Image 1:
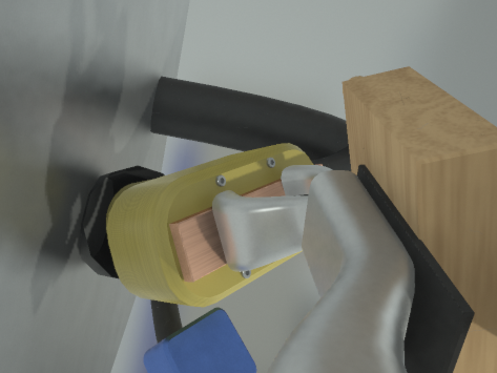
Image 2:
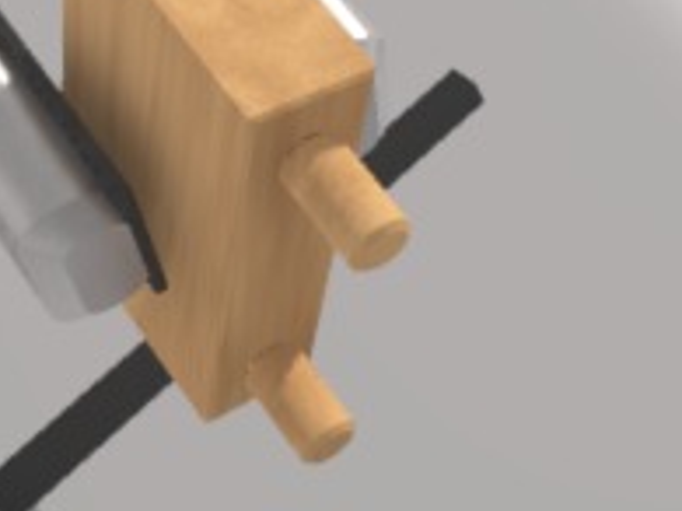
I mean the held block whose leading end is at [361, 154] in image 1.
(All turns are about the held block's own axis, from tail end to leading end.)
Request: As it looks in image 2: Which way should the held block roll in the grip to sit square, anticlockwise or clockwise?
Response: Anticlockwise
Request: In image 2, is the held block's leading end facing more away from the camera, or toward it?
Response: Toward
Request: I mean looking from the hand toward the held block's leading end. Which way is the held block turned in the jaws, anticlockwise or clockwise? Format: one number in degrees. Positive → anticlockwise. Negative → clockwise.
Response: 14
